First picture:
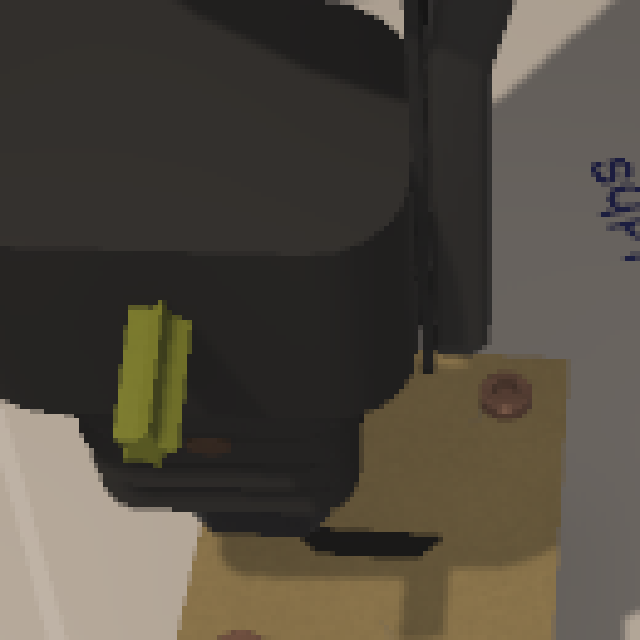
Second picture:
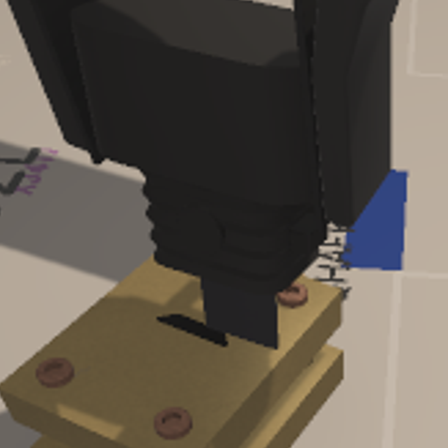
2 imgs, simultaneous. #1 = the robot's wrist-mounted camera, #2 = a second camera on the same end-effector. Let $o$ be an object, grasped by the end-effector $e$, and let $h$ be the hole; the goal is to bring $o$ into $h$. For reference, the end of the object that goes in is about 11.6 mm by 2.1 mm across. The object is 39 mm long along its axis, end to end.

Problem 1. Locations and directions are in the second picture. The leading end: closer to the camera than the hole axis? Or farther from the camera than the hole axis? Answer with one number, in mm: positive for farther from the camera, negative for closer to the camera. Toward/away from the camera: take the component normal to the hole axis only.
-5.5
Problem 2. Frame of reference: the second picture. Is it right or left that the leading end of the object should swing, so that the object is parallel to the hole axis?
right
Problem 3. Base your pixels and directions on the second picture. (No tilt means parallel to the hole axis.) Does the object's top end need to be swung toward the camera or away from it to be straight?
The top end needs to be swung toward the camera.
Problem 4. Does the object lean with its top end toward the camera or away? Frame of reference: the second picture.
away
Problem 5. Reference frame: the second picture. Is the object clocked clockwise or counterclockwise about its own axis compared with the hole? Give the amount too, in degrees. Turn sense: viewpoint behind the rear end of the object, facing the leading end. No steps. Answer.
counterclockwise, 3°
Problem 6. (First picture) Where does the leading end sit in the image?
(261, 524)
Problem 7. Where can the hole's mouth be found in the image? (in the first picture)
(368, 543)
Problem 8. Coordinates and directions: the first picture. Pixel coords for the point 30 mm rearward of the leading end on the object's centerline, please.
(188, 247)
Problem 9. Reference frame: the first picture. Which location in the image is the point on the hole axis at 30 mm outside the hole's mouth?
(332, 238)
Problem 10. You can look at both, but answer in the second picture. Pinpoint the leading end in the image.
(245, 335)
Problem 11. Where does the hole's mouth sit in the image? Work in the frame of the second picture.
(195, 327)
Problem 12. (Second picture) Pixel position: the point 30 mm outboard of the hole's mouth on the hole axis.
(149, 127)
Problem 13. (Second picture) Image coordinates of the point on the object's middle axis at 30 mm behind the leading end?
(227, 115)
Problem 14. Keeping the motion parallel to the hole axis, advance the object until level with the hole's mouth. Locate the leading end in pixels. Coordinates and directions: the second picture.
(247, 345)
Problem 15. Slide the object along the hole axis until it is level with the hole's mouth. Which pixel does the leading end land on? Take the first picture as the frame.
(264, 540)
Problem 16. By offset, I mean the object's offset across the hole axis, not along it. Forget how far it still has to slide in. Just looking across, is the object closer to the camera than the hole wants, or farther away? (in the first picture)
farther away
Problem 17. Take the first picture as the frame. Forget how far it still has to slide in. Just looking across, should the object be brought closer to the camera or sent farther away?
closer
